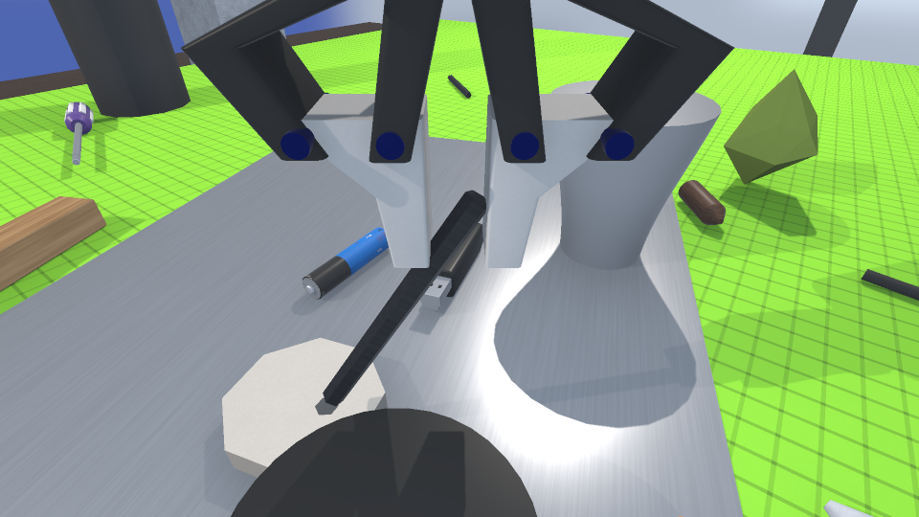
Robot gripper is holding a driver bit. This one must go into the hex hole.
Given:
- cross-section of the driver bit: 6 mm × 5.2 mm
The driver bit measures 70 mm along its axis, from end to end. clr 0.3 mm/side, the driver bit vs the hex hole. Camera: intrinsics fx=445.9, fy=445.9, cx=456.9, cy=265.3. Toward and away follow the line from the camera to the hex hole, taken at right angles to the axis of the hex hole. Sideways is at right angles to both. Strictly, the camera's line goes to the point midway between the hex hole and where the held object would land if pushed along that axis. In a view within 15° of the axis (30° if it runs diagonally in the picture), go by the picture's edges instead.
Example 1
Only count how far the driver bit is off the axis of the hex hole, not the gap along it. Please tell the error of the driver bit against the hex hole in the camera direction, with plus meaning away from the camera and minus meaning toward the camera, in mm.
-3.5 mm

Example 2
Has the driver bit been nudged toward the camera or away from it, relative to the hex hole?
Toward it

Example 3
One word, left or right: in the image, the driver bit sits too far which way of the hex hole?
right

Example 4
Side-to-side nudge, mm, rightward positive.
-2.0 mm

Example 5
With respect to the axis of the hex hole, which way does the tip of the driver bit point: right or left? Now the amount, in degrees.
left, 31°

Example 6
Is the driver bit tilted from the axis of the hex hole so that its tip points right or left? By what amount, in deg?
left, 31°

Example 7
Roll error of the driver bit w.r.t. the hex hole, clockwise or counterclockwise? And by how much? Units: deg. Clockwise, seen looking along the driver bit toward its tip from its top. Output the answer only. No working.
clockwise, 3°

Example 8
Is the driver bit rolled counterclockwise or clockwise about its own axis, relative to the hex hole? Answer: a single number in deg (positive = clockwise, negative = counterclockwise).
+3

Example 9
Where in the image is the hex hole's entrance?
(326, 405)

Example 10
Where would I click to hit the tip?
(332, 397)

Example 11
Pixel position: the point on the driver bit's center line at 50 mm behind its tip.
(427, 267)

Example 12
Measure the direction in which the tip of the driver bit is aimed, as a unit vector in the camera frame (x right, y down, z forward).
[-0.54, 0.70, 0.46]

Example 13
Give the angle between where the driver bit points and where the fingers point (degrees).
33°

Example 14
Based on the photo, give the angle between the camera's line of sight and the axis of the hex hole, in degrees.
40°

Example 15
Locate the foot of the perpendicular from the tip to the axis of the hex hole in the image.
(322, 390)
